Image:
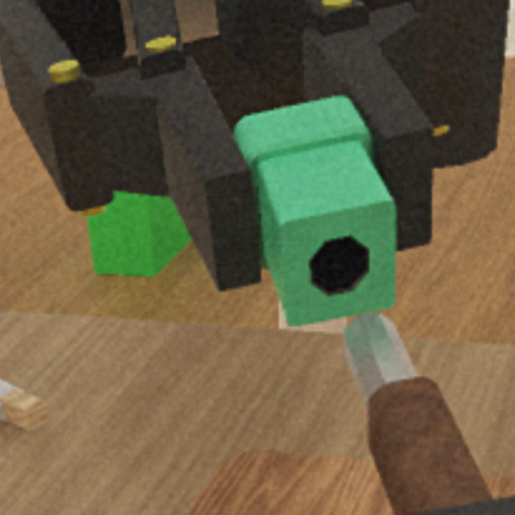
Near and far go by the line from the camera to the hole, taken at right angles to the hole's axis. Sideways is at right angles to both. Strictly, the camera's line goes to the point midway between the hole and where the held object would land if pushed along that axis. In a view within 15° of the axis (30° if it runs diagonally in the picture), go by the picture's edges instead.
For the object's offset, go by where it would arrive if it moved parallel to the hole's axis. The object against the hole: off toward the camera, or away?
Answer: away
